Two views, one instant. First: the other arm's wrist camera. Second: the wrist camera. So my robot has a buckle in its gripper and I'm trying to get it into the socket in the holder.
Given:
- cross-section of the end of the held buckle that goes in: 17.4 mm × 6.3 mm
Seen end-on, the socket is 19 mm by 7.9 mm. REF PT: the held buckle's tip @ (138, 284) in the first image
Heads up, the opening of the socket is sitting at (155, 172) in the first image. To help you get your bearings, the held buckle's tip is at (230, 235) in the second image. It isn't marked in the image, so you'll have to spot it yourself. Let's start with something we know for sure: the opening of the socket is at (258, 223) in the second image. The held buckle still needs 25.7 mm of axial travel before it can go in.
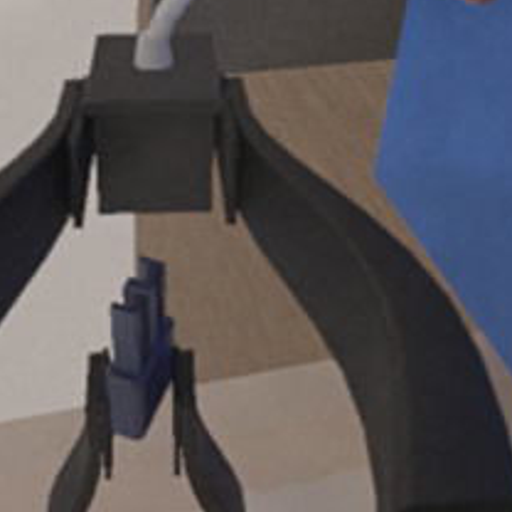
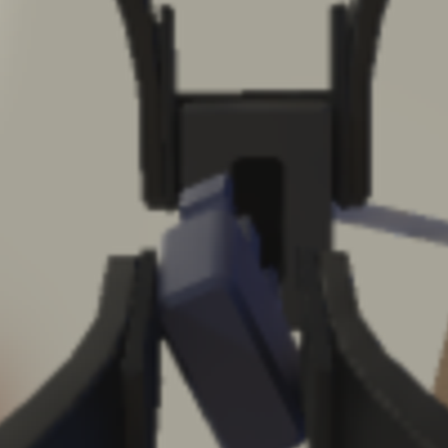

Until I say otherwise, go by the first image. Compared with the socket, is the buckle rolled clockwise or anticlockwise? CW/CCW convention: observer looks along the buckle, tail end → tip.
Anticlockwise
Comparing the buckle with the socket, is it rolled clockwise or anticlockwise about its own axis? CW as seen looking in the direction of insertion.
Anticlockwise
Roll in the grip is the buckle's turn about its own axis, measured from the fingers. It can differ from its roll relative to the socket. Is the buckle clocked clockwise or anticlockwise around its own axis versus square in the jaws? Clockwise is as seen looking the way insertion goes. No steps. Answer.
Anticlockwise
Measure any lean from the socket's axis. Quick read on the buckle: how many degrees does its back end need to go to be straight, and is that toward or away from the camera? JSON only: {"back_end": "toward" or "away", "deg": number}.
{"back_end": "toward", "deg": 12}
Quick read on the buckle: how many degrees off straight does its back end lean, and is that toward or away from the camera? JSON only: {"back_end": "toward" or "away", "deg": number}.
{"back_end": "away", "deg": 12}
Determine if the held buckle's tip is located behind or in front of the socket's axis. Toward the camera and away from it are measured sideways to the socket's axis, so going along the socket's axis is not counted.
In front
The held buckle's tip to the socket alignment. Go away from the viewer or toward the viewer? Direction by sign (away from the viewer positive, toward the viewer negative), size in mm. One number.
2.1
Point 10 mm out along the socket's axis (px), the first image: (156, 214)
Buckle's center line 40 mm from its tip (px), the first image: (142, 397)
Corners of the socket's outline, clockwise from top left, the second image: (229, 157), (284, 157), (286, 287), (232, 288)
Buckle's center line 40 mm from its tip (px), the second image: (231, 373)
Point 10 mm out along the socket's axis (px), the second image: (259, 233)
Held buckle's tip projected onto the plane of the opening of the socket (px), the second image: (230, 208)
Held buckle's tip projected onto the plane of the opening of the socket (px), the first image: (135, 178)
